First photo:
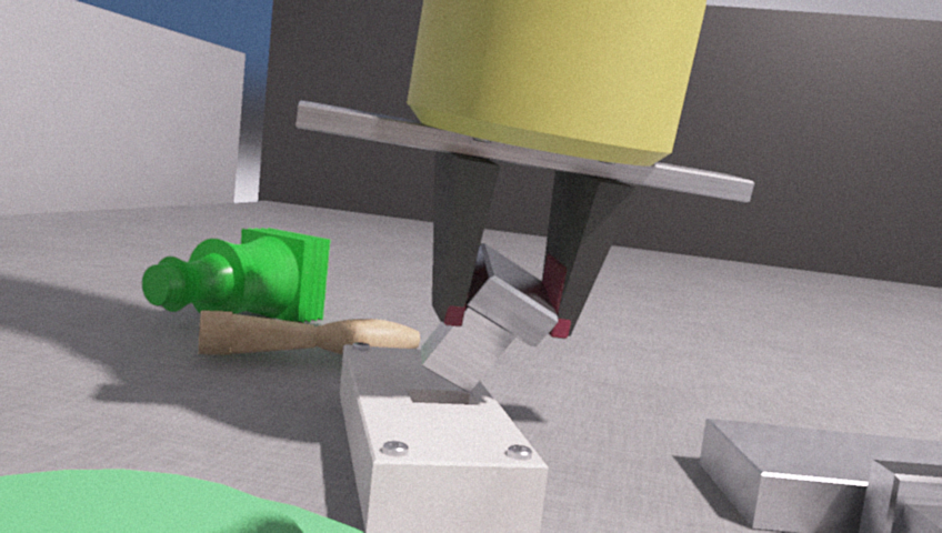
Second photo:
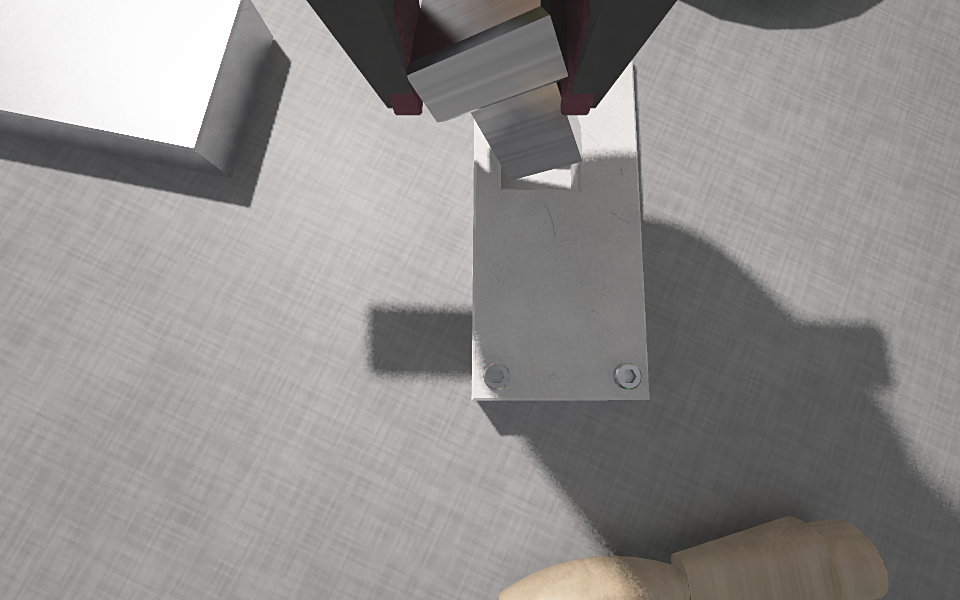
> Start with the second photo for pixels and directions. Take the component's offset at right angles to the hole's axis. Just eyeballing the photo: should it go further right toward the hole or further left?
It should go further left.
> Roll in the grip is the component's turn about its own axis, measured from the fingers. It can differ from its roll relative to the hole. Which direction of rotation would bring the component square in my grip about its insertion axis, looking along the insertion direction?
Counterclockwise
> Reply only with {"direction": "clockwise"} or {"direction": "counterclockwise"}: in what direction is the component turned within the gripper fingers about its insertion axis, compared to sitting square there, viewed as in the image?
{"direction": "clockwise"}
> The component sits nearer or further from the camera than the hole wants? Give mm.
Nearer, 1.7 mm.
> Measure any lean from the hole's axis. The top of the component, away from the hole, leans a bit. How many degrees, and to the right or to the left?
32° to the left
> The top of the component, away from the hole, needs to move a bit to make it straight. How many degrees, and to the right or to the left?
32° to the right
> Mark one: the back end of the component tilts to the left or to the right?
left
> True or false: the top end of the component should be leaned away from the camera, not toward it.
False
